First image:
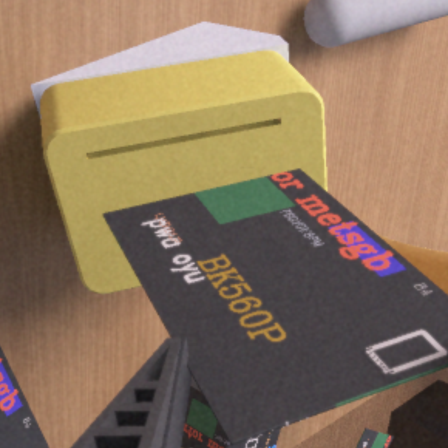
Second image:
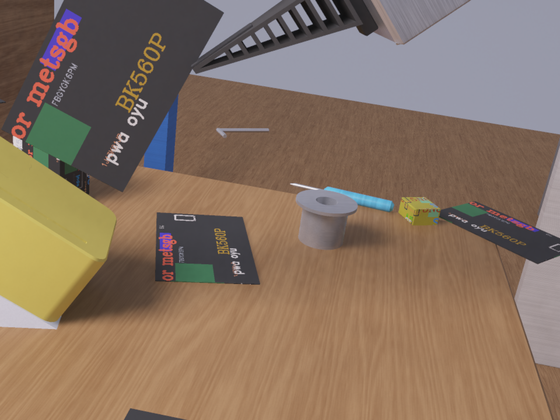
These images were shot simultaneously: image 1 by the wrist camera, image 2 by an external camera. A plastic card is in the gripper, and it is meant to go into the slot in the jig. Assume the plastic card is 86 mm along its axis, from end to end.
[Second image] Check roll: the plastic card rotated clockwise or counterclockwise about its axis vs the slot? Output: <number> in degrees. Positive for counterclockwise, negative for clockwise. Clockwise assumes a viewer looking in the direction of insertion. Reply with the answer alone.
-3

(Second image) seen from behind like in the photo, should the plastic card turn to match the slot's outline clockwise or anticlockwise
anticlockwise

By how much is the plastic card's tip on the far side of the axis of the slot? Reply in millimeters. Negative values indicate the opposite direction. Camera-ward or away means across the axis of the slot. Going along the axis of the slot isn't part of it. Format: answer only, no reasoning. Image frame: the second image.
5

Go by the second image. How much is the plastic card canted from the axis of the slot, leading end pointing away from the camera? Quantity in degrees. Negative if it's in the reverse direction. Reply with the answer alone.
1

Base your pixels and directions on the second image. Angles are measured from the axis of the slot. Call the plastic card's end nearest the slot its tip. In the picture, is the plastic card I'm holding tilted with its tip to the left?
No
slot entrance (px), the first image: [186, 138]
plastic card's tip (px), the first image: [205, 191]
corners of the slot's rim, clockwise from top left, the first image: [88, 152], [279, 118], [279, 124], [89, 159]
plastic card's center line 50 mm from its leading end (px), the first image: [288, 286]
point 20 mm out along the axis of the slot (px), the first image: [200, 167]
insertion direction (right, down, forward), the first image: [-0.30, -0.57, 0.76]
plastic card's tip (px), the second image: [63, 161]
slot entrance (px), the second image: [30, 206]
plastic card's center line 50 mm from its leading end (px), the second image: [118, 56]
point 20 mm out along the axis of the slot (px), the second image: [57, 170]
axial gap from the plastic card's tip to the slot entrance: 23 mm
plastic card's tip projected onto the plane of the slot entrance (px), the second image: [33, 201]
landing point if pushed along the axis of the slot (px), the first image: [189, 156]

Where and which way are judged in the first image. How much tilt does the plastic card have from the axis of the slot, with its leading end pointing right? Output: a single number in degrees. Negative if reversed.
-8
